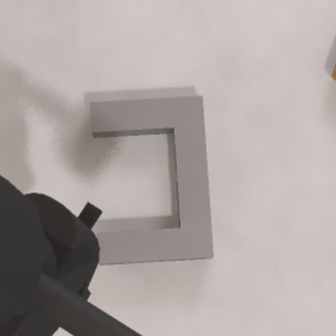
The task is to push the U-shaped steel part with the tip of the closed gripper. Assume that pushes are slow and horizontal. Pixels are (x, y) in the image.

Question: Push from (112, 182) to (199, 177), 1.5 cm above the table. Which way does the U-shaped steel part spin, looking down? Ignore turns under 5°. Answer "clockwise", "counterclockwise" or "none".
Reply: none
